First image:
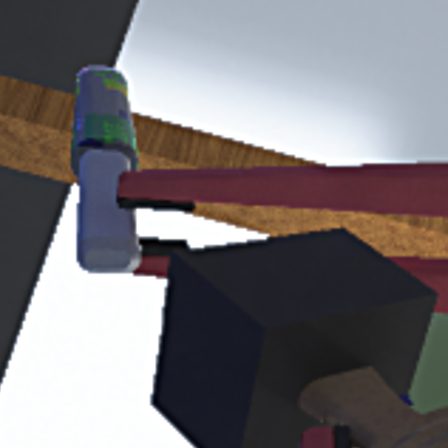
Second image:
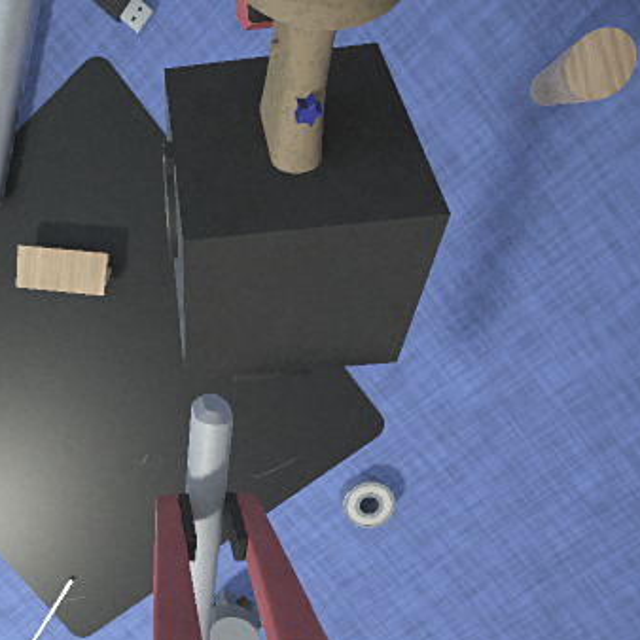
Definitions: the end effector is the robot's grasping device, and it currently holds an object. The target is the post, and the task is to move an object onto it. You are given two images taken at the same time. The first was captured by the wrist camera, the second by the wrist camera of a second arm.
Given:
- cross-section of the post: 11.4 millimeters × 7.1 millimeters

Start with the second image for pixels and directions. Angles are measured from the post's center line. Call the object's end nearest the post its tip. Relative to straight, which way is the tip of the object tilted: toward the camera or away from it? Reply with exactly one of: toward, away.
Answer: away
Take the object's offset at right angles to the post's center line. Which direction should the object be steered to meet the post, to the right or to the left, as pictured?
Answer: It should be steered to the left.
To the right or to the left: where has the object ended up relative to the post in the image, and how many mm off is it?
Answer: To the right, 7.3 mm
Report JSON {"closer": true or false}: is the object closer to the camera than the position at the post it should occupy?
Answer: {"closer": true}
